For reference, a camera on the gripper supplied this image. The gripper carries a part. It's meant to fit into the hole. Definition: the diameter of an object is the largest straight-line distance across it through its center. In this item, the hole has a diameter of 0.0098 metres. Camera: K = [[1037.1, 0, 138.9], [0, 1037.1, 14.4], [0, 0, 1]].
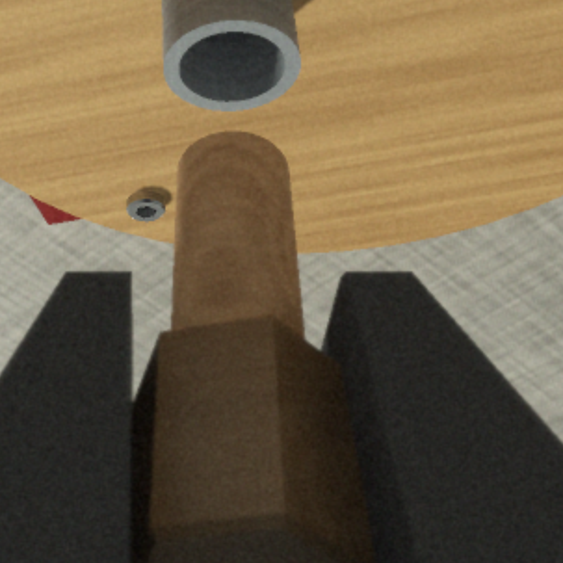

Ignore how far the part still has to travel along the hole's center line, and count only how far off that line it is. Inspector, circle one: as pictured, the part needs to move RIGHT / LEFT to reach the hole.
Right
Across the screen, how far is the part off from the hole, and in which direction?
0.7 mm to the left
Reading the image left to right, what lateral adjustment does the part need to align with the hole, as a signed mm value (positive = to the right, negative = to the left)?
+0.7 mm
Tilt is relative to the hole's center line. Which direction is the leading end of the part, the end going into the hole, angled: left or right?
right
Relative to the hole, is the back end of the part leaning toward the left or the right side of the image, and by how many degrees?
Toward the left side, 2 degrees
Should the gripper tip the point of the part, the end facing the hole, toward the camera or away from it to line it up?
Toward the camera
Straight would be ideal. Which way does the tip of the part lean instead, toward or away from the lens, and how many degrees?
Away from the lens, 13°
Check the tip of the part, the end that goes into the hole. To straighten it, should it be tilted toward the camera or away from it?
Toward the camera
